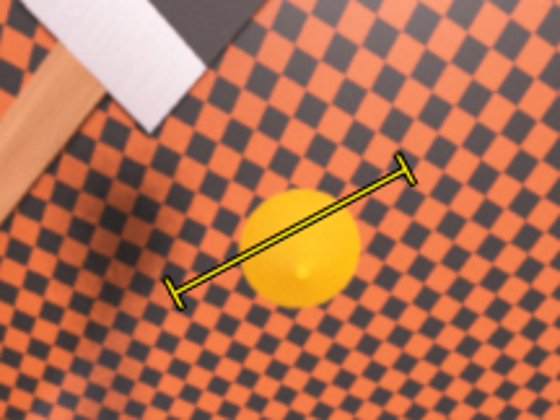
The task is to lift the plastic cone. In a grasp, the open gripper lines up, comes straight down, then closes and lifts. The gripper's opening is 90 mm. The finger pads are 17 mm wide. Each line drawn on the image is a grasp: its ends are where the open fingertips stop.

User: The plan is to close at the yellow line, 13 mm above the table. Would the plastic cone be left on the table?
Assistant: Yes
